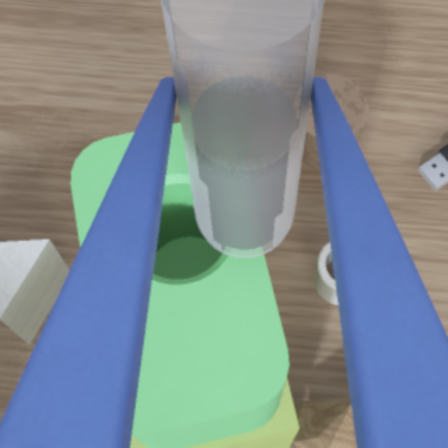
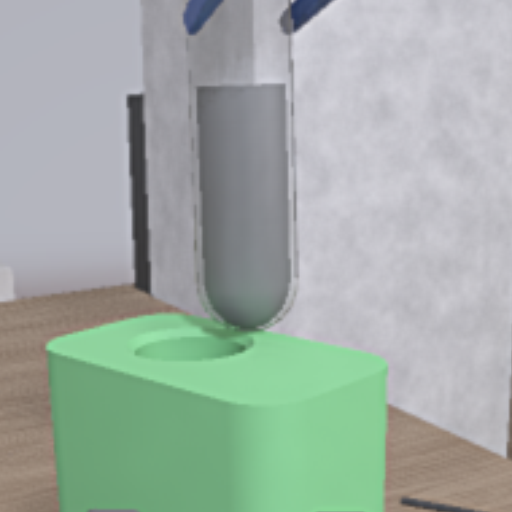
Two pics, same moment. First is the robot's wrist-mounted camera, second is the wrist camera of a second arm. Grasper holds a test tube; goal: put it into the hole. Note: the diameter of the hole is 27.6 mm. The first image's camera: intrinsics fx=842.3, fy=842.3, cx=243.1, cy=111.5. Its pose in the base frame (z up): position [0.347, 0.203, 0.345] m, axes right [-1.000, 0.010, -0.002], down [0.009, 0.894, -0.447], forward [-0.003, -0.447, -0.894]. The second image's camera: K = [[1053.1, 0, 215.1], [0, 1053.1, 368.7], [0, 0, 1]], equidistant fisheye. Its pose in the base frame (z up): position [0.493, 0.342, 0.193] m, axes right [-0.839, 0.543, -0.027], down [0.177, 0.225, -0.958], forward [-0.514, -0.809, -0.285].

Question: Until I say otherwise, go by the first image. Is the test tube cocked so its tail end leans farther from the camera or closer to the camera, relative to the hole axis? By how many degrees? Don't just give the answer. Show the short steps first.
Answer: If it were straight, the test tube would be seen about 19° from end-on
It's seen about 20° from end-on
Its tail end leans 20 - 19 = 1° farther from the camera, so its leading end points closer to the camera
Answer: 1 deg farther
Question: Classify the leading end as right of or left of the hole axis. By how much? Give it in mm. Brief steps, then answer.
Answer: Leading end at (244, 223), hole at (178, 227)
Gap along the axis ≈ 0.2 mm
Pushed straight in, it lands at (244, 224)
Its miss has a component of 66.6 px right
Scale that way ≈ 3.68 px/mm
Offset = 66.6 / 3.68 = 18.1 mm
Answer: 18.1 mm right
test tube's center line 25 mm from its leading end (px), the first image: (244, 189)
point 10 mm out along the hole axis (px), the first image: (175, 215)
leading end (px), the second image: (248, 330)
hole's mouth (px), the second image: (189, 343)
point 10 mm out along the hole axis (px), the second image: (188, 303)
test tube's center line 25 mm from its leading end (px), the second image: (245, 233)
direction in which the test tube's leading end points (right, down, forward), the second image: [0.04, 0.96, 0.28]
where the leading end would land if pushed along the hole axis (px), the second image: (248, 331)
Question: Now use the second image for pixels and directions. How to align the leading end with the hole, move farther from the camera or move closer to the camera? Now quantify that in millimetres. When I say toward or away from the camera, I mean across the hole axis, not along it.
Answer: 10.5 mm closer
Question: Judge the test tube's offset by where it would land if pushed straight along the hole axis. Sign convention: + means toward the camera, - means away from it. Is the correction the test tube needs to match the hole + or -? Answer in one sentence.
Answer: The correction is +.
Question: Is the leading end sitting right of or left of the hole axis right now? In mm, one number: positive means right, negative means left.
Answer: 14.8
